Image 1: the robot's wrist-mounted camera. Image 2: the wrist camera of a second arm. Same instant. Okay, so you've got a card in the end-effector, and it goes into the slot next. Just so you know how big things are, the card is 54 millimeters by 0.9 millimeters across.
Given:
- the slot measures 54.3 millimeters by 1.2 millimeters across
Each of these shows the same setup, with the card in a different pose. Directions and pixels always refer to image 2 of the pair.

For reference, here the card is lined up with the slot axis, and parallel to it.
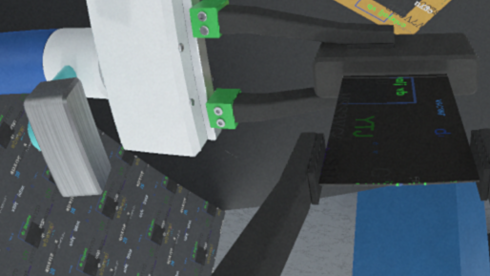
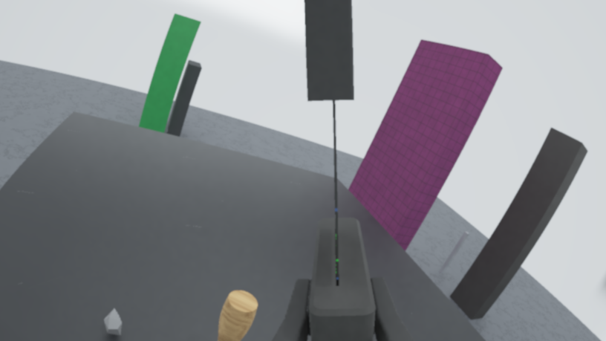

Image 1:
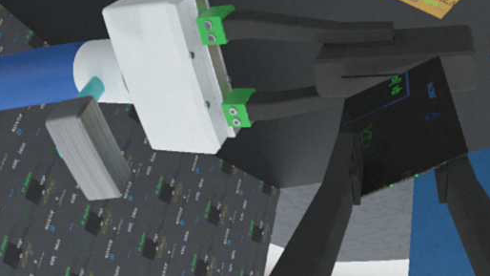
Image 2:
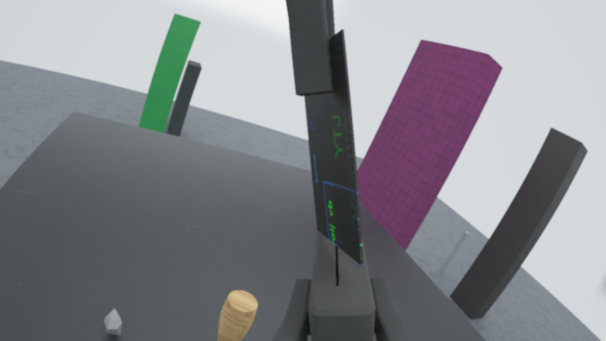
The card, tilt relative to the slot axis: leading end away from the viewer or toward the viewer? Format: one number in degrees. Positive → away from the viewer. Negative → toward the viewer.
-7

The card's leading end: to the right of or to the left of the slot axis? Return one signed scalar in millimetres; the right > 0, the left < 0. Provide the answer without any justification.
0

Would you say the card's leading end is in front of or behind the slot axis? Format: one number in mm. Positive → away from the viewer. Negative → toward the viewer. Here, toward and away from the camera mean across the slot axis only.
0

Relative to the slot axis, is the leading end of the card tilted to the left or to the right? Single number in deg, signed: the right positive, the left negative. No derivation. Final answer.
4
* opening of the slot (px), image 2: [336, 252]
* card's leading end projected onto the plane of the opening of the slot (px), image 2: [336, 252]
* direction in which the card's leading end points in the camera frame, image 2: [0.09, 0.97, 0.21]

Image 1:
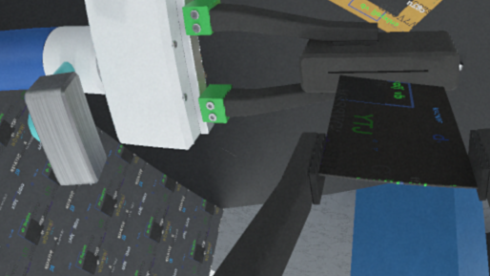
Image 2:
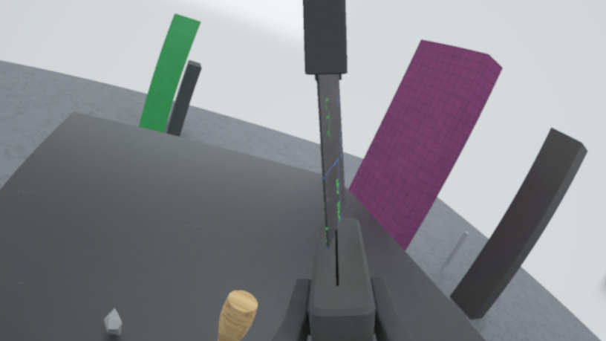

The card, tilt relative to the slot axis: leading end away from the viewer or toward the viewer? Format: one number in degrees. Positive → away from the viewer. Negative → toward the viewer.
-1

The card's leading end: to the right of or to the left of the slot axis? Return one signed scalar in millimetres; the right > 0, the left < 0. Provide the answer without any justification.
1

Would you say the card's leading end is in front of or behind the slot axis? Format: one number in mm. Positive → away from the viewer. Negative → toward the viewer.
8

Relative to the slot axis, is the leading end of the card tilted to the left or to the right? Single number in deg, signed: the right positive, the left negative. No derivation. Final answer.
2
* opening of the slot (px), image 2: [336, 252]
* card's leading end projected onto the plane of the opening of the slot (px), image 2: [338, 245]
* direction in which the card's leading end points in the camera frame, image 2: [0.06, 0.95, 0.30]

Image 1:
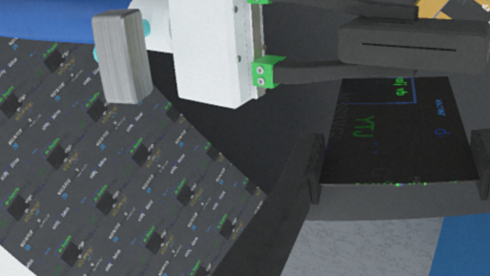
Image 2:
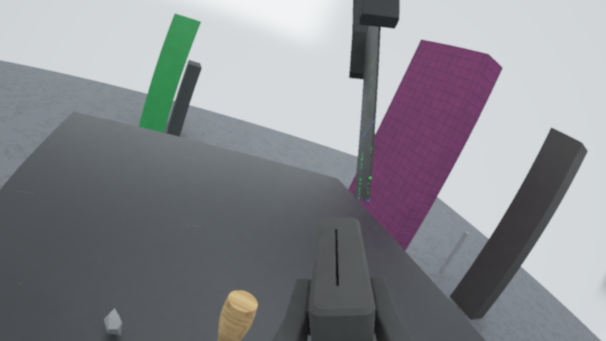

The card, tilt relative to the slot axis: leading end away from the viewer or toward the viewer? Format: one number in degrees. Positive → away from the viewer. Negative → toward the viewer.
-17

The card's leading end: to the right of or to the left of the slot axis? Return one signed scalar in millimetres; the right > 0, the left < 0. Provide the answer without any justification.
10

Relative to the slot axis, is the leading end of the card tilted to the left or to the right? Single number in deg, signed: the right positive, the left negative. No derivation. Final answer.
-5
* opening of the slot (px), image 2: [336, 252]
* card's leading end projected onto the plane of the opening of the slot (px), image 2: [359, 252]
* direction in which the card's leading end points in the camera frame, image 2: [-0.08, 1.00, 0.04]
